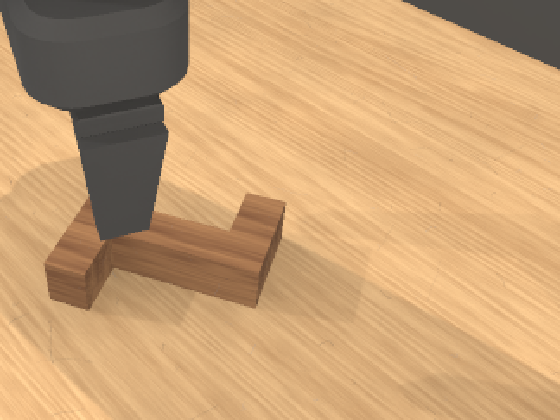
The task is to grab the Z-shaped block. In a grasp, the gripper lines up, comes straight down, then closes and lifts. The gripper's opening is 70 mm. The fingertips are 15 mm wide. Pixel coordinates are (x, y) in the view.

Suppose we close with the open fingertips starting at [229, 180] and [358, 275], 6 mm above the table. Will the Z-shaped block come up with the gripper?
No
